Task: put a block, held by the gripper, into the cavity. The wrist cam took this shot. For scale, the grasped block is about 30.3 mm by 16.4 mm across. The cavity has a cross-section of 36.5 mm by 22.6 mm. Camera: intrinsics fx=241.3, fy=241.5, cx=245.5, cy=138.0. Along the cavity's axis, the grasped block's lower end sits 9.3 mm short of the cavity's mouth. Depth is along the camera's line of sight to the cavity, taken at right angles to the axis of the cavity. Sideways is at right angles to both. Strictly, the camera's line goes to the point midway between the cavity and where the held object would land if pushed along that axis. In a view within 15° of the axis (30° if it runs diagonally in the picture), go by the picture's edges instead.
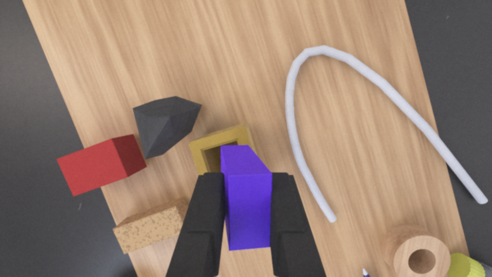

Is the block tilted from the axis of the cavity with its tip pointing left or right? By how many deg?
Left, 11°

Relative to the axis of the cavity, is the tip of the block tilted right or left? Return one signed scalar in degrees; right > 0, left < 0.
-11

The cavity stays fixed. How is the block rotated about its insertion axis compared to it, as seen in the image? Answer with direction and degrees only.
clockwise 17 degrees

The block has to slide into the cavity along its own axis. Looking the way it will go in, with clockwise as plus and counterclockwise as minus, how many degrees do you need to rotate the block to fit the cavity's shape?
-17°

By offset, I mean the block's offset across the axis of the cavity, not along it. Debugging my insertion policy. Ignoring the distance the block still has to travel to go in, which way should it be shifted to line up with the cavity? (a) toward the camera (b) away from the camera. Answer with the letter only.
b

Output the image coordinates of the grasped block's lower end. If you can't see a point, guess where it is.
(234,169)

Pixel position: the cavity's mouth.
(228,172)

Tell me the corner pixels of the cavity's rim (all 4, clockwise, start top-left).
(203,150), (236,140), (252,193), (220,202)

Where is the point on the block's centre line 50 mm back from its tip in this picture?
(247,205)

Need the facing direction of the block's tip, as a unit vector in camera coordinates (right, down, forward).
[-0.15, -0.16, 0.97]

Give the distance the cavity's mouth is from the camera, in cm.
15.9 cm

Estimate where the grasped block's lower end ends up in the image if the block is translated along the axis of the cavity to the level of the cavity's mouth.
(235,165)

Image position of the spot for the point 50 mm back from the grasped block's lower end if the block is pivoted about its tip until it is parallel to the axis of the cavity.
(223,200)
